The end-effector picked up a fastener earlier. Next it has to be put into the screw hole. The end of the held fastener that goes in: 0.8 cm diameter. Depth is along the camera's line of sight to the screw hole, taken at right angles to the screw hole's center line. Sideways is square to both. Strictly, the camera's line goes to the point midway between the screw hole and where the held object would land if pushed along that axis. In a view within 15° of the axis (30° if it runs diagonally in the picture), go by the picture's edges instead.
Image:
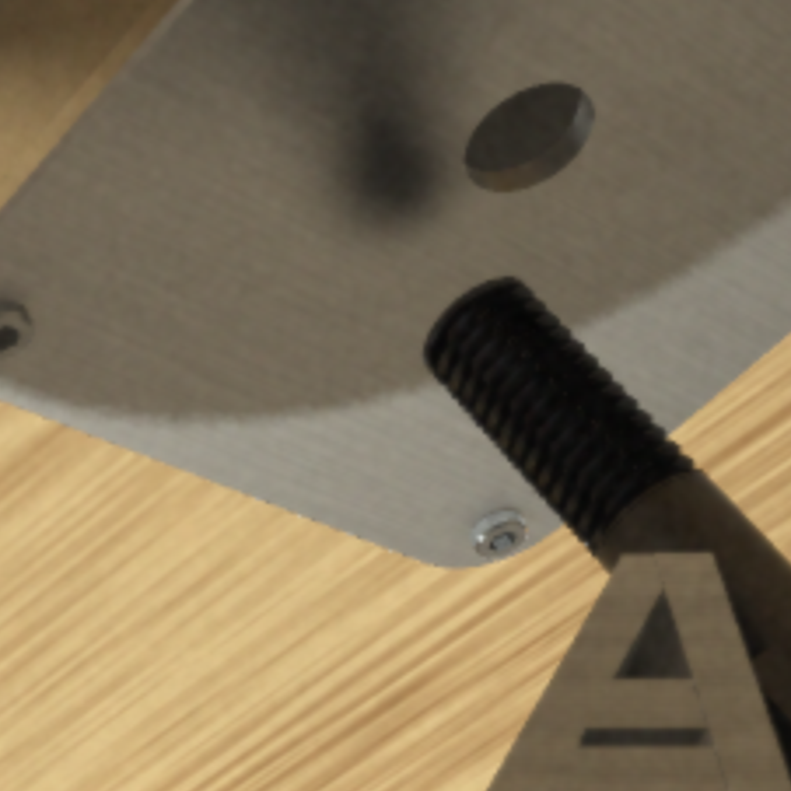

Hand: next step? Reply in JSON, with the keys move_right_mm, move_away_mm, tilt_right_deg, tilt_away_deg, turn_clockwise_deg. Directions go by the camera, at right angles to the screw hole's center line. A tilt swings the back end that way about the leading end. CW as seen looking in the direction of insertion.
{"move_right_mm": 8.4, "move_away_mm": -4.5, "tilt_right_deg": -10, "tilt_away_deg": -9, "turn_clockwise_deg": 0}

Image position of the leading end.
(473, 323)

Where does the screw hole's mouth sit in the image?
(529, 138)

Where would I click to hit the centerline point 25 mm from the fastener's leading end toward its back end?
(735, 609)

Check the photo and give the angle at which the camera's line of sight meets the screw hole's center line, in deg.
48°

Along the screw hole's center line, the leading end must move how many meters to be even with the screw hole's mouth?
0.0066 m

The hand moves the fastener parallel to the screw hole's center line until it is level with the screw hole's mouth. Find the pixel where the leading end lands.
(433, 253)

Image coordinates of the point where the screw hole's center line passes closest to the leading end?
(573, 208)

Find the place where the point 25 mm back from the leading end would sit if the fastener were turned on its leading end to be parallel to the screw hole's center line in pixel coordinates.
(648, 629)

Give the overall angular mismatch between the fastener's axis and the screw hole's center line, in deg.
13°
